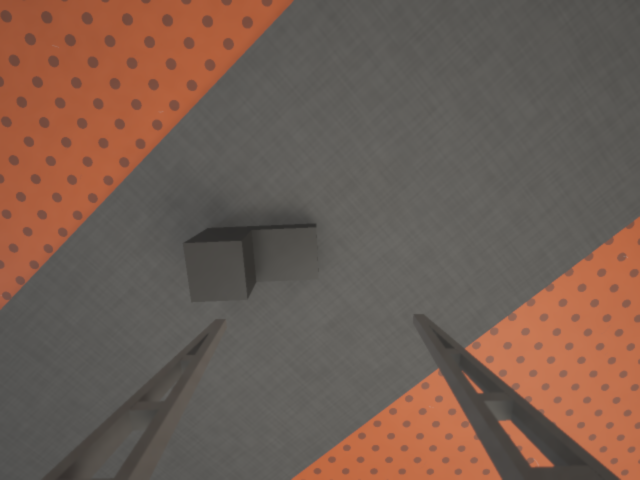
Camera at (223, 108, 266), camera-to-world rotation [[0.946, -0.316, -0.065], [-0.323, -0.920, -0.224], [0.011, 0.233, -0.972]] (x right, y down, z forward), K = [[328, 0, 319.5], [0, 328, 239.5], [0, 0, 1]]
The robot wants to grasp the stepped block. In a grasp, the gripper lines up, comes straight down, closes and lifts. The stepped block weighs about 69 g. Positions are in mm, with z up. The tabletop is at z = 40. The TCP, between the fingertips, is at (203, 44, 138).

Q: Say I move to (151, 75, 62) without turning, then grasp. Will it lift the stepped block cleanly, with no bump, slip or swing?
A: Yes.
